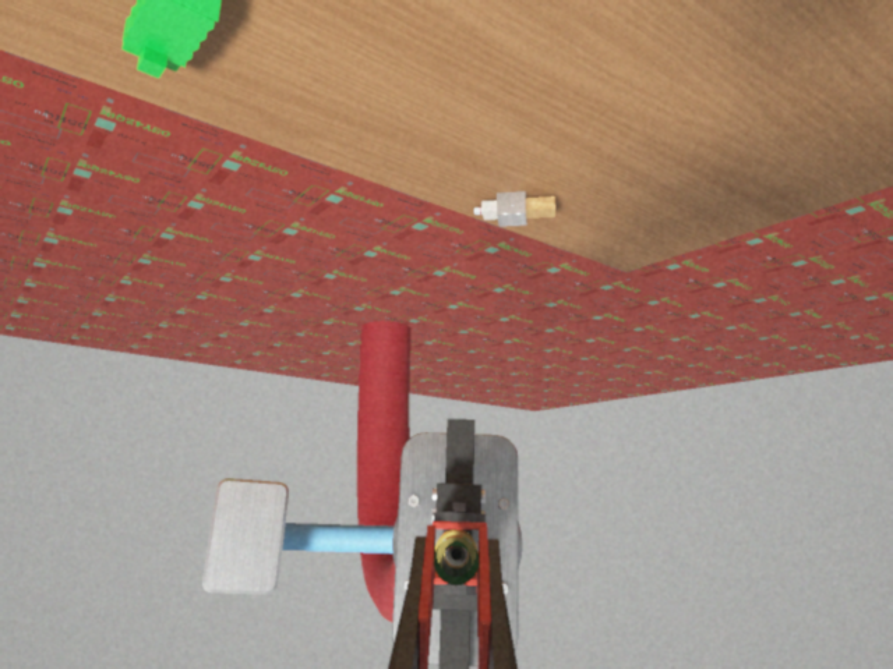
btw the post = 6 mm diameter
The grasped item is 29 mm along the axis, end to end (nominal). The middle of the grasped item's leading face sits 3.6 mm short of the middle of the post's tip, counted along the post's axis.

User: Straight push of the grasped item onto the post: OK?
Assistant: Yes. It's lined up and straight, so slide it straight on.
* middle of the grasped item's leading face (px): (456, 554)
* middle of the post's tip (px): (456, 554)
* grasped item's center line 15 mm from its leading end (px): (456, 557)
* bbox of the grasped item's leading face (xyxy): [437, 534, 475, 574]
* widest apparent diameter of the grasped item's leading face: 40 px
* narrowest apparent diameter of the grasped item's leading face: 38 px
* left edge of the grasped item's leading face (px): (437, 554)
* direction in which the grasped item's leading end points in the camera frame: [0.02, 0.28, 0.96]
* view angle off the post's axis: 3°
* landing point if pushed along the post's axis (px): (456, 554)
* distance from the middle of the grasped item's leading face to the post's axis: 0.2 mm
